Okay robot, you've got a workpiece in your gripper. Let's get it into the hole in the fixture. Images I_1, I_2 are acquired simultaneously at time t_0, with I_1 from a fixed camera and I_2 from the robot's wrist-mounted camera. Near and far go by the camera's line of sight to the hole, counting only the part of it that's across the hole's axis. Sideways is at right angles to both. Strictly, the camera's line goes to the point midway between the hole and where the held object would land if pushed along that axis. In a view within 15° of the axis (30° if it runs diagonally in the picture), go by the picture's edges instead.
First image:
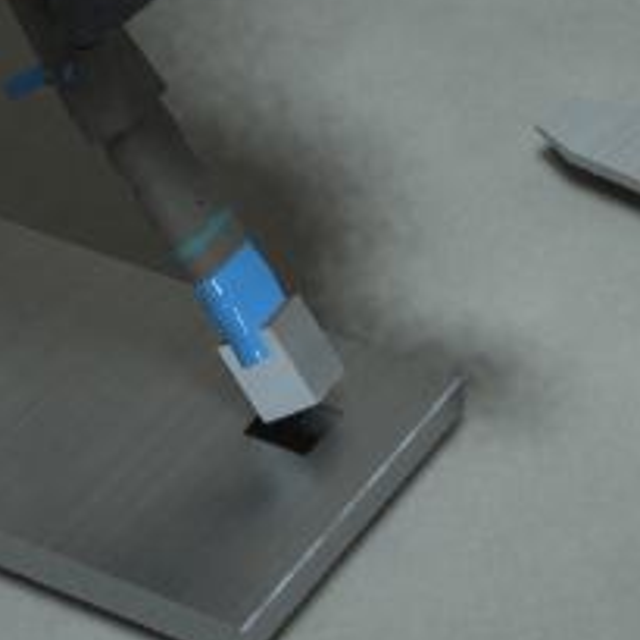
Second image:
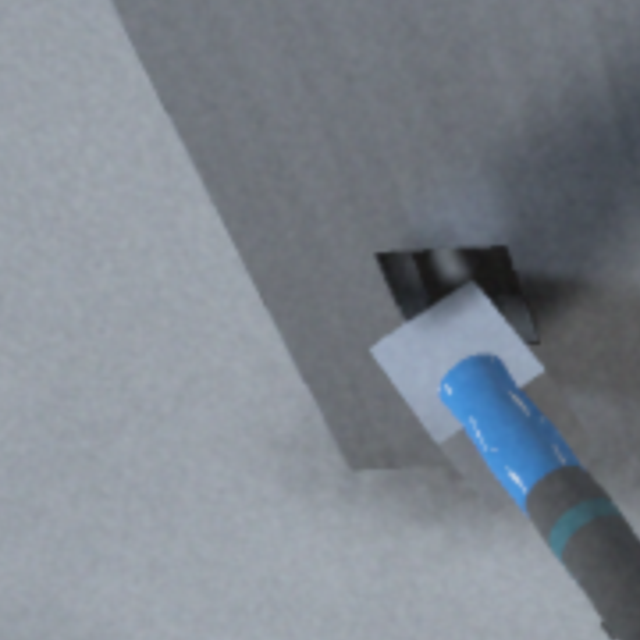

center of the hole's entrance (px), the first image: [293, 422]
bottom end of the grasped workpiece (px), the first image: [305, 396]
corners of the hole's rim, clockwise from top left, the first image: [282, 390], [343, 412], [304, 455], [242, 432]
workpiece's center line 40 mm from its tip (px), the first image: [121, 107]
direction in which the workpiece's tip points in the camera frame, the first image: [0.50, 0.84, 0.23]
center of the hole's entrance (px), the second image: [459, 300]
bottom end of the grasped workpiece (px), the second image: [447, 350]
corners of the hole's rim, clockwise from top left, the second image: [376, 254], [506, 247], [538, 343], [416, 349]
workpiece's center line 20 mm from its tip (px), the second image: [588, 534]
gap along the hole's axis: 3.0 mm
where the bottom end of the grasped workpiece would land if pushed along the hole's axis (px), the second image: [454, 318]
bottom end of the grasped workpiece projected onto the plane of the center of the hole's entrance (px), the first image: [307, 416]
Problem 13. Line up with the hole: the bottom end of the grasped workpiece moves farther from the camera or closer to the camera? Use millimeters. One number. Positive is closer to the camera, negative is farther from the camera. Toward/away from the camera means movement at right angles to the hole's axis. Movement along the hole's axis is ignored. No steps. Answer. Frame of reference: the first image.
0.9
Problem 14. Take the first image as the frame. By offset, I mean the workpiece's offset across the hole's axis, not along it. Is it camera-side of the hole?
No.
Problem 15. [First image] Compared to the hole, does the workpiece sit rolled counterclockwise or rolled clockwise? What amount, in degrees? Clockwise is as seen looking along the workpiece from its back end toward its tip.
counterclockwise, 11°
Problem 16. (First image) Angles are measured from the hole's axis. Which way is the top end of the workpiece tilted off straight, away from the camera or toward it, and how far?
Away from the camera, 22 degrees
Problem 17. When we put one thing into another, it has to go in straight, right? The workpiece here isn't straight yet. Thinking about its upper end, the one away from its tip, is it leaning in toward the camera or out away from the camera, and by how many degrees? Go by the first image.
Out away from the camera, 22 degrees.
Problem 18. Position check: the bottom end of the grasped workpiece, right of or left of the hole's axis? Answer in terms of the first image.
right
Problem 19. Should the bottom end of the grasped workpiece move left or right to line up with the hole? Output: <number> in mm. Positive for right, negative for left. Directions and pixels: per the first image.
-1.6
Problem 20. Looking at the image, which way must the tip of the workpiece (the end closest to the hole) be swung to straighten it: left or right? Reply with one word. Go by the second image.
right
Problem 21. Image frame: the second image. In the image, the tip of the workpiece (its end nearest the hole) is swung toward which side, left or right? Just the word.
left
